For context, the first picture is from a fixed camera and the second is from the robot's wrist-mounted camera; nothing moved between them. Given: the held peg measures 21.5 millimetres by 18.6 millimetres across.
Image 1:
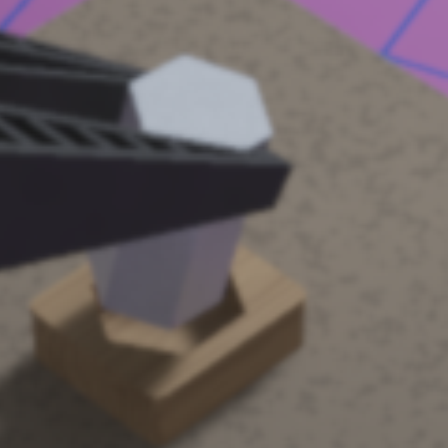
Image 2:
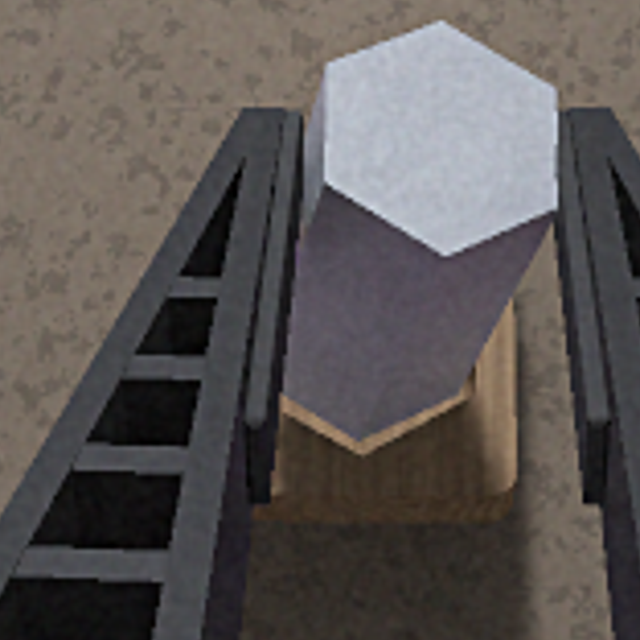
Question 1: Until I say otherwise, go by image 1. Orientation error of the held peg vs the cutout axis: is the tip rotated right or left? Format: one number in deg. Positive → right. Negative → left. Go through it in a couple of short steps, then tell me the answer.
Tip at [153, 277]
30 mm back along its center line: [192, 141]
If it were straight, that would be at [147, 126]
The difference has a component of 44.0 px right
At about 6.93 px/mm, that's 44.0 / 6.93 = 6.3 mm
Its back end leans asin(6.3 / 30) = 12° that way, so its tip points left
Answer: -12
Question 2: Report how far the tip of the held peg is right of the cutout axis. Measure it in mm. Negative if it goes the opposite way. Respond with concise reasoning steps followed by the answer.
Tip at [153, 277], cutout at [168, 298]
Gap along the axis ≈ 6.2 mm
Pushed straight in, it lands at [154, 306]
Its miss has a component of 13.7 px left
Scale that way ≈ 6.55 px/mm
Offset = 13.7 / 6.55 = 2.1 mm
Answer: -2.1
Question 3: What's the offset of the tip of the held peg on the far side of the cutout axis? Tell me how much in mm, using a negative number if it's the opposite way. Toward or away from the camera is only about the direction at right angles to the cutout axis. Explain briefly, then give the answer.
Image 1: tip at [153, 277], cutout at [168, 298]
Image 2: tip at [359, 336], cutout at [363, 333]
Let g be the gap along the axis, d the offset away from image 1's camera, and s the offset to the right in image 1
s ≈ -2.1 mm
In image 1 it looks 3.4 mm out along the axis: 0.72 g + 0.69 d = 3.4
In image 2 it looks -0.4 mm across the axis (right is positive): -0.67 d + 0.74 s = -0.4
Solving: g = 6.4 mm, d = -1.7 mm
Answer: -1.7
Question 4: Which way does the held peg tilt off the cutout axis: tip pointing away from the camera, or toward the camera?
Away
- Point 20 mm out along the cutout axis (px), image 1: [164, 201]
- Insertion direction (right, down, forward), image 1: [0.00, 0.72, 0.69]
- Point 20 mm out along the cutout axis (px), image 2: [356, 254]
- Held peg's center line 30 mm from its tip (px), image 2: [425, 177]
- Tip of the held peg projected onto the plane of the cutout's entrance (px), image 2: [361, 358]
